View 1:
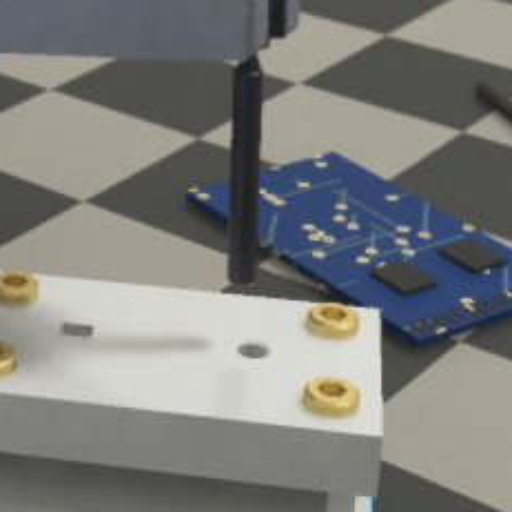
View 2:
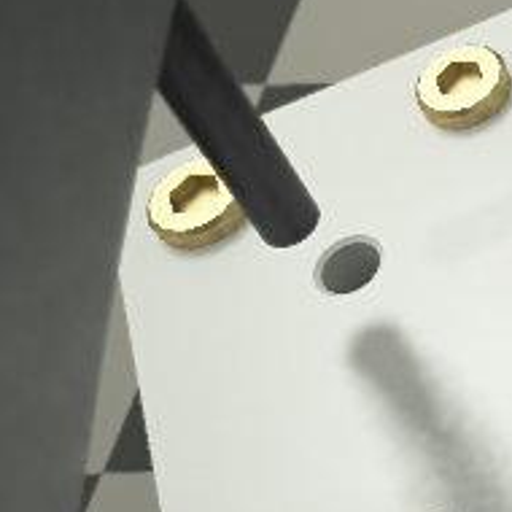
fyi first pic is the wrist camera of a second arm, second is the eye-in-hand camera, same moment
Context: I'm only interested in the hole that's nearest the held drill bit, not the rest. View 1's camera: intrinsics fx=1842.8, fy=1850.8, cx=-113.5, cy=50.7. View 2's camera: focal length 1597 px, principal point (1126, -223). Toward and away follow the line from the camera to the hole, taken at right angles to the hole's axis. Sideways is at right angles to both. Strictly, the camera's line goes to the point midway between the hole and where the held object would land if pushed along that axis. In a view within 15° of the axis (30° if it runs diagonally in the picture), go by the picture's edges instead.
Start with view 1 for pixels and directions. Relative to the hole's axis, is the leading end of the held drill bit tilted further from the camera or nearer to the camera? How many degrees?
Further, 2 degrees
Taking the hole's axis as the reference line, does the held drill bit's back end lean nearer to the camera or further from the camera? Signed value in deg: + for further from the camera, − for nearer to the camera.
-2
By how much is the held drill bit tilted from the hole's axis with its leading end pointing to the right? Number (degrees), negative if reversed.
2
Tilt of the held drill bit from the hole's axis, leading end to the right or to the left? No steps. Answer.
Right
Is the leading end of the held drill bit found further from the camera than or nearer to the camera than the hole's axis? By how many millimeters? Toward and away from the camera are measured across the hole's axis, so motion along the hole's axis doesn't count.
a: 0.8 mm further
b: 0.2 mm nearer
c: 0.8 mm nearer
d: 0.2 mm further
a
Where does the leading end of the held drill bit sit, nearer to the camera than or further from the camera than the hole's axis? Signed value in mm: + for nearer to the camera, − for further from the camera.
-0.8
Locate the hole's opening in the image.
(252, 348)
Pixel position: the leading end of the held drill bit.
(241, 280)
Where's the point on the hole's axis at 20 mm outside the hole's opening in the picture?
(263, 194)
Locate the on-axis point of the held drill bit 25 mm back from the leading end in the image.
(247, 82)
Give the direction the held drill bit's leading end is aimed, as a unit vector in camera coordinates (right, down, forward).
[0.05, 0.92, 0.39]
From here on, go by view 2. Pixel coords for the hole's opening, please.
(348, 265)
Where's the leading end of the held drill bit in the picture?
(291, 225)
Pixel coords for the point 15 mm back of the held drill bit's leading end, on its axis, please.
(195, 82)
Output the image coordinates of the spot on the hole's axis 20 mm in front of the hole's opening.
(221, 85)
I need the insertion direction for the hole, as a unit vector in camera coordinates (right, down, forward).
[0.00, 0.71, 0.71]
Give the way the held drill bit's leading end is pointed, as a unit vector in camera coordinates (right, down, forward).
[-0.04, 0.70, 0.71]
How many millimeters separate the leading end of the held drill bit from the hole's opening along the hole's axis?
8.4 mm
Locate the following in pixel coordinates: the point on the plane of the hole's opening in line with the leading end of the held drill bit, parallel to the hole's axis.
(342, 293)
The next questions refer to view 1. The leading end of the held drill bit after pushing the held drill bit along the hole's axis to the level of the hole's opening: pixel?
(237, 343)
